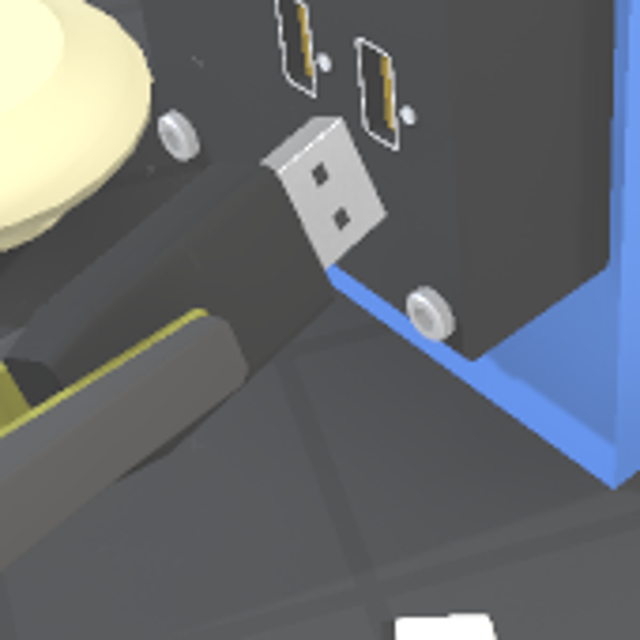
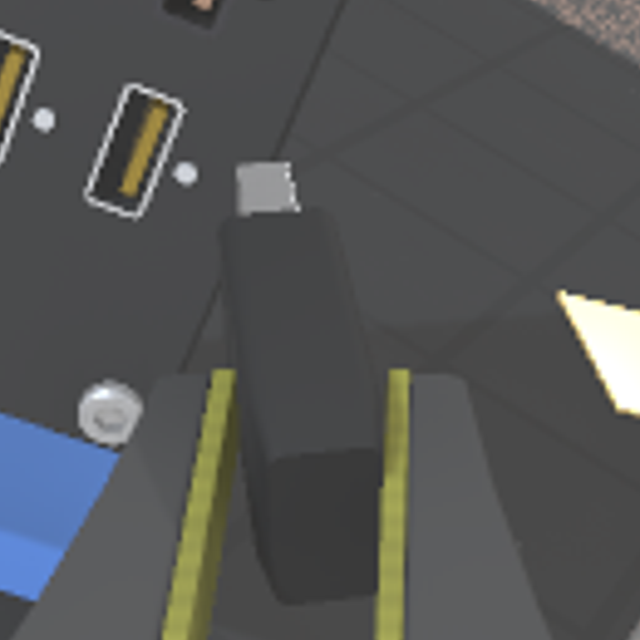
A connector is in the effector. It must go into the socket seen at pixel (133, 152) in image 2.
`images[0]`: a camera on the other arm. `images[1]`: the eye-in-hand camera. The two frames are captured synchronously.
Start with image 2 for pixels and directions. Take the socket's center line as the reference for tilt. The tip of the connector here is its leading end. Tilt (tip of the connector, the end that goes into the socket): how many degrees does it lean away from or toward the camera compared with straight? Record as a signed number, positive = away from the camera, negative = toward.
-2.5°

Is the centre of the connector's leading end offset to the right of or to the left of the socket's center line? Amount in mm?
right, 13.0 mm

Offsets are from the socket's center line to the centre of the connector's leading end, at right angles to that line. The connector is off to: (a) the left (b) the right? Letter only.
b

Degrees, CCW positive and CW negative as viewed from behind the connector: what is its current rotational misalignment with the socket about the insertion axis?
24.0°

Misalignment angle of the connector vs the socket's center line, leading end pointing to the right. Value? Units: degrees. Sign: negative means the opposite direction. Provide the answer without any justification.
-9.5

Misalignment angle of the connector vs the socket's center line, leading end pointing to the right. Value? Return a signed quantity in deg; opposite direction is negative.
-9.5

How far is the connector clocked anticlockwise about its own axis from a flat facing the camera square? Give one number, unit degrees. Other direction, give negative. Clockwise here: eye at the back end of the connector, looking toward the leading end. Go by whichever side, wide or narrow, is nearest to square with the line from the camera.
-7.2

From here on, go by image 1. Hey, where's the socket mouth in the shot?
(377, 94)

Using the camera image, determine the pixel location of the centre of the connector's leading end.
(351, 166)

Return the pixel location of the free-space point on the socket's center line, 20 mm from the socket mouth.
(240, 178)

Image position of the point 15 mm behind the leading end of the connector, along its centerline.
(257, 247)

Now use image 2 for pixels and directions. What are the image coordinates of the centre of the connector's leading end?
(265, 220)

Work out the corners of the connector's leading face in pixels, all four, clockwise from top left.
(236, 163), (287, 159), (292, 273), (243, 278)

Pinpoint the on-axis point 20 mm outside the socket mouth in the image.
(109, 249)

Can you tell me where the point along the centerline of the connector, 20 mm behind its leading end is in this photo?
(290, 345)

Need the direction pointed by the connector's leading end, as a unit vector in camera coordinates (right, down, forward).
[-0.18, -0.59, 0.79]

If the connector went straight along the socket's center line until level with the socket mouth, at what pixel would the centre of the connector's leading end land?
(272, 153)

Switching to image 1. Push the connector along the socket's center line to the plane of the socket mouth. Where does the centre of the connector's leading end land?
(450, 103)

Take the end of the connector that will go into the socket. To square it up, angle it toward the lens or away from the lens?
Toward the lens

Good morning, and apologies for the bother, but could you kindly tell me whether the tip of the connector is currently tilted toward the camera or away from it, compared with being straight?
Away
